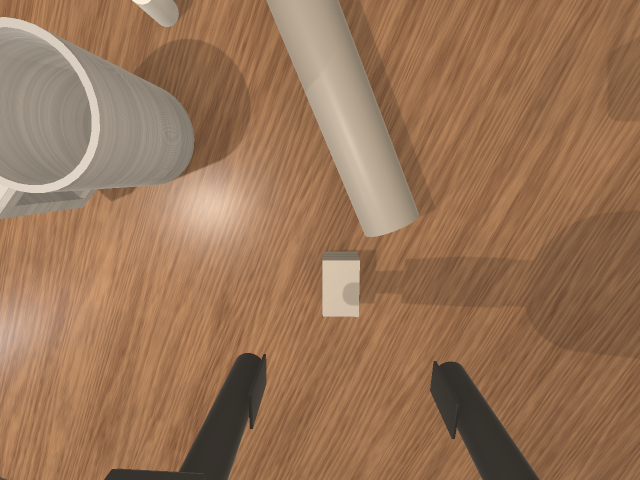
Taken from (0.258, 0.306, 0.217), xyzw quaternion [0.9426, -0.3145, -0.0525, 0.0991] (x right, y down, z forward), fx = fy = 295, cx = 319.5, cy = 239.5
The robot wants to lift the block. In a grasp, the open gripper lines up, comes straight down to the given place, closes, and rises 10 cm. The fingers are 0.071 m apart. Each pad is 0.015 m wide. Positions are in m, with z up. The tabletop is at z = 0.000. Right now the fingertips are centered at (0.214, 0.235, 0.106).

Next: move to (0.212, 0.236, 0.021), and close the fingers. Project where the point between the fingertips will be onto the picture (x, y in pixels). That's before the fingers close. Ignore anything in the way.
(337, 293)

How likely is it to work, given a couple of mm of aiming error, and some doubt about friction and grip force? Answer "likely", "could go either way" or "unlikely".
could go either way

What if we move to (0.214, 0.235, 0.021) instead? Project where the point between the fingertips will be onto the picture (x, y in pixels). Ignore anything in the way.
(341, 294)

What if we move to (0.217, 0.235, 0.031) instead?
(346, 296)

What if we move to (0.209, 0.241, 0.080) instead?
(331, 335)

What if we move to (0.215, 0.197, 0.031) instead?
(375, 339)

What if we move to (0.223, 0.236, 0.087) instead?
(358, 335)

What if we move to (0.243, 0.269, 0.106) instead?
(356, 274)

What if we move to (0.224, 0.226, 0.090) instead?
(375, 353)
